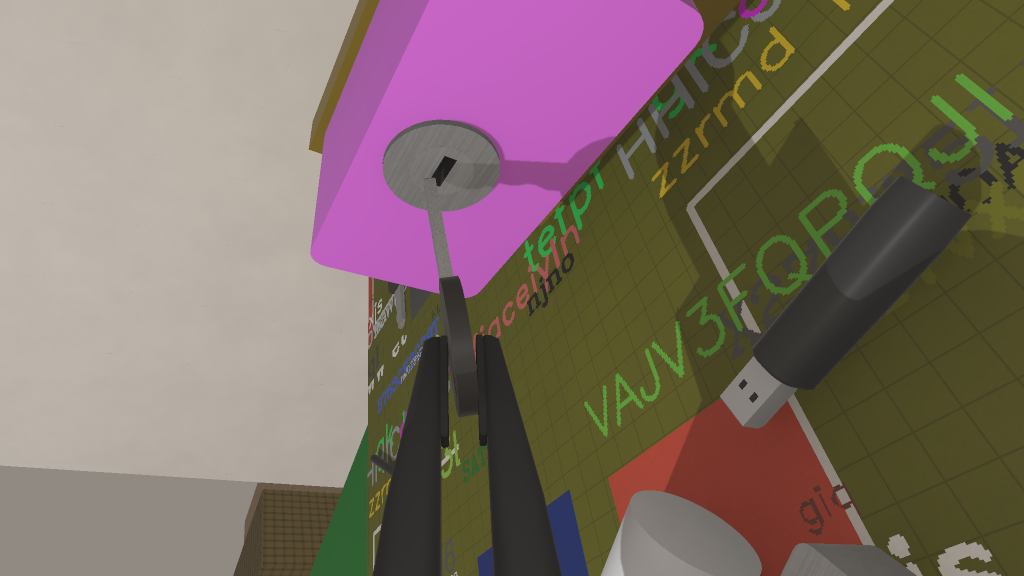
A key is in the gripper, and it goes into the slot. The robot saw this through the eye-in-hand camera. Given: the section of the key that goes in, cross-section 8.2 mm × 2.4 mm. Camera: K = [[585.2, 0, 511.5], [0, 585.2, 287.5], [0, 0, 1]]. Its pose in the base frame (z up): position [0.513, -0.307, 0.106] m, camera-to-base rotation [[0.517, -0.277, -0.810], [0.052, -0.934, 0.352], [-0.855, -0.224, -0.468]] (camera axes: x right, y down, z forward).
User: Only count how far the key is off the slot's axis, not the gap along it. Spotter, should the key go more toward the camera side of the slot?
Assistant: Yes
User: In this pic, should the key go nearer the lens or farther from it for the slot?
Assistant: Nearer
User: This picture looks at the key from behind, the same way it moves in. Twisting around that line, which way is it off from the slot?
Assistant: Counterclockwise.
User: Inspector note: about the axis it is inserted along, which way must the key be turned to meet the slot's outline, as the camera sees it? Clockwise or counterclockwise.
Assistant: clockwise
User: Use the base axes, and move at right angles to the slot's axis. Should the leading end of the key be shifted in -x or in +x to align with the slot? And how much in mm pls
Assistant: 2.2 mm +x
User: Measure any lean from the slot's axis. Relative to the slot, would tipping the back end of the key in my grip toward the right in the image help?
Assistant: No
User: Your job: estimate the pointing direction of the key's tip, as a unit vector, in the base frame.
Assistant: [-0.31, 0.95, 0.11]
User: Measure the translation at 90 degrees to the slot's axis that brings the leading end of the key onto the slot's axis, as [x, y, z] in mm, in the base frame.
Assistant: [2.2, 0.7, -2.2]
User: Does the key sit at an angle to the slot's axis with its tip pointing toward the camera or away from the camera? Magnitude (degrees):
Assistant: 2 deg toward
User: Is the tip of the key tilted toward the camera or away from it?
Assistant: toward
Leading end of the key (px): (428, 181)
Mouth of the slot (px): (442, 171)
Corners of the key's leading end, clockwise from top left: (423, 178), (434, 177), (434, 185), (423, 186)
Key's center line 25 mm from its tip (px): (445, 274)
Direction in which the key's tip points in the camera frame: [-0.20, -0.82, 0.53]
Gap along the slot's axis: 2.0 mm
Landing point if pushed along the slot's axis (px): (428, 175)
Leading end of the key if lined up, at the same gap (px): (442, 177)
